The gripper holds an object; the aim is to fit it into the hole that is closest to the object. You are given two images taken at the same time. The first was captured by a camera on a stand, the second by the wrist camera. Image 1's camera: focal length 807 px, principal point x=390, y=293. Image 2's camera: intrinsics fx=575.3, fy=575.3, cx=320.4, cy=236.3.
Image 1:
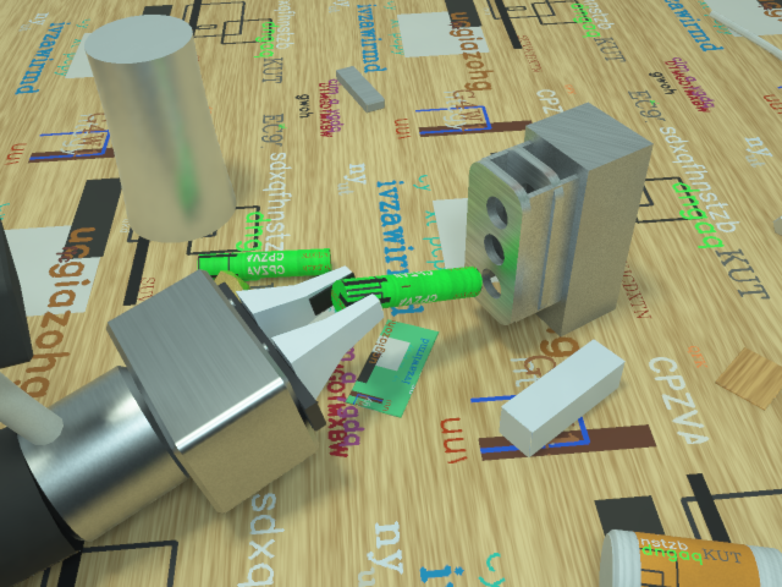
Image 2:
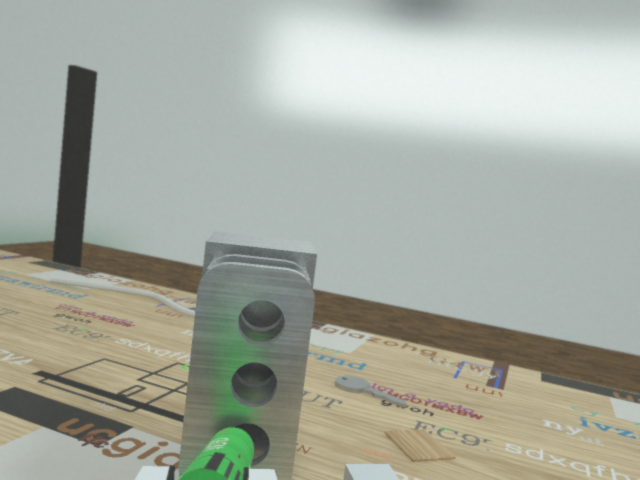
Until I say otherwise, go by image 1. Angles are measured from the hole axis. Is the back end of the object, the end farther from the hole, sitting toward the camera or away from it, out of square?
Toward the camera
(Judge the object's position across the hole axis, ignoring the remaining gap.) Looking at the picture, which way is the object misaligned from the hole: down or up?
Up
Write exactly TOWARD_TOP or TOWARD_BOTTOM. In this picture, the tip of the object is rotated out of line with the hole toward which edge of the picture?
TOWARD_BOTTOM
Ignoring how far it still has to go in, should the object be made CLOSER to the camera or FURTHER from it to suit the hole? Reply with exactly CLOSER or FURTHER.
CLOSER
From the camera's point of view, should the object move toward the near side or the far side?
Toward the near side.
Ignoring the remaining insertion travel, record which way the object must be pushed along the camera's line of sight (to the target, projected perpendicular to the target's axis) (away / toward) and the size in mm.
Toward, 2 mm
